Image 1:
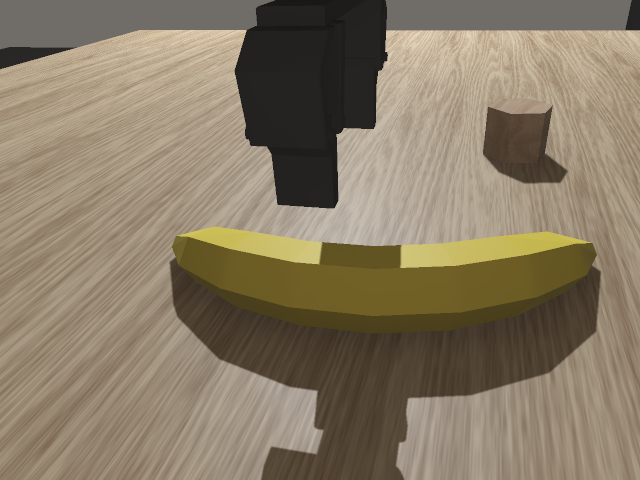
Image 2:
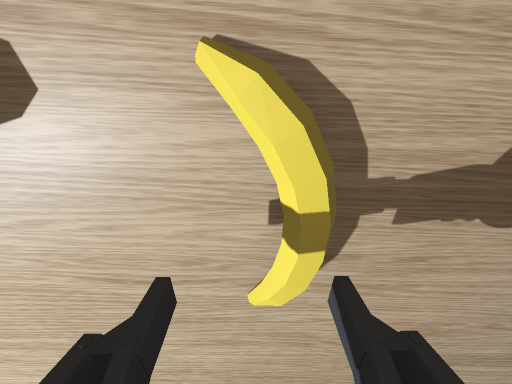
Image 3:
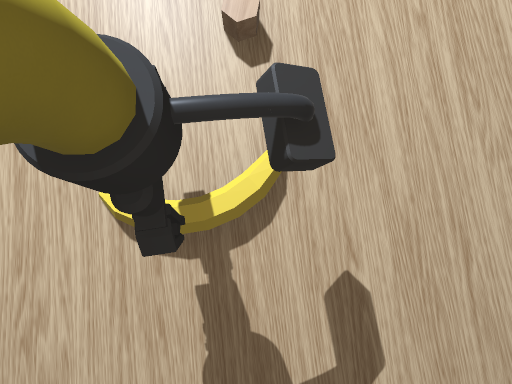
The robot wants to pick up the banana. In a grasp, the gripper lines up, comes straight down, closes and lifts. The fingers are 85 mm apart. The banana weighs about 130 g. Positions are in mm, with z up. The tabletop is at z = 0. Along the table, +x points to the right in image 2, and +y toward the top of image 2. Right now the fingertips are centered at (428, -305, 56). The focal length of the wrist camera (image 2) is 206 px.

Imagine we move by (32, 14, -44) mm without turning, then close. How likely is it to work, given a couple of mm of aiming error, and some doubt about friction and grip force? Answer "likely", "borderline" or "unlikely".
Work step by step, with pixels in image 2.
Open fingertips: (237, 220) and (358, 220)
Their height above the table: 12 mm
Way in: clear.
The fingers overlap it by 19 mm from their tips.
Width at the pads: 35 mm
Once gripped, the pads press on it head-on.
Weight: about 130 g
Center of mass: (290, 213), 12 mm horizontally from the middle of where it's gripped
The pads can hold that.
Answer: likely
